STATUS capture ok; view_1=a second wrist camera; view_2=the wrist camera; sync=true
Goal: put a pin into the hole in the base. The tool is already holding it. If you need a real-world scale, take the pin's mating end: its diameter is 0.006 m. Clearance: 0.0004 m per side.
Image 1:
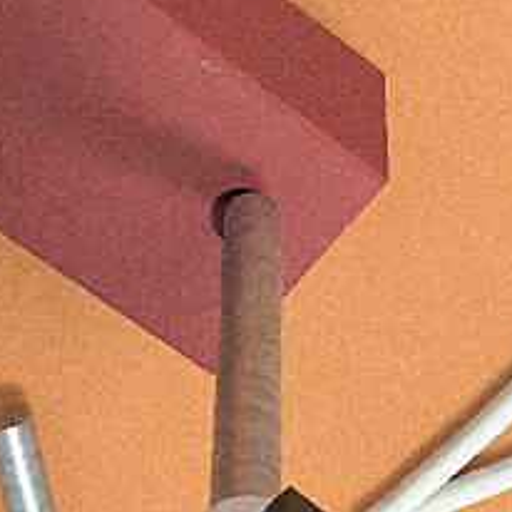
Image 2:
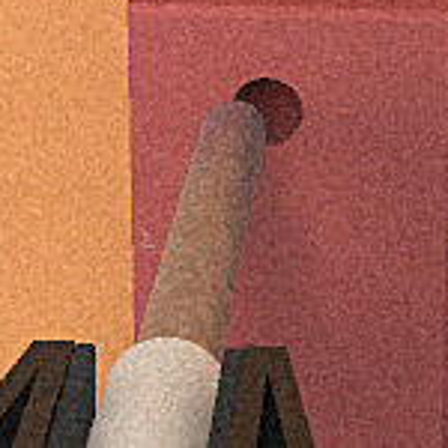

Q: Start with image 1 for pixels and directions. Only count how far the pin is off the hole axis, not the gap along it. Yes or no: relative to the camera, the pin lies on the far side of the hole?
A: No
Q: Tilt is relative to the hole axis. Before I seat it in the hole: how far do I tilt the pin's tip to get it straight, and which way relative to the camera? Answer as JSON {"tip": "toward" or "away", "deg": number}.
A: {"tip": "away", "deg": 6}
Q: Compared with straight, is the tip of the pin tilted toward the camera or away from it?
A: The tip is tilted 6° toward the camera.
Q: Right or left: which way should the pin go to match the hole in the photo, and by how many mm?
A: Left, 1 mm
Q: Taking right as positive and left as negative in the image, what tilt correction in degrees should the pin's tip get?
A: 3°
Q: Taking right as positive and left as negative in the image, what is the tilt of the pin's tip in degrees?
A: -3°
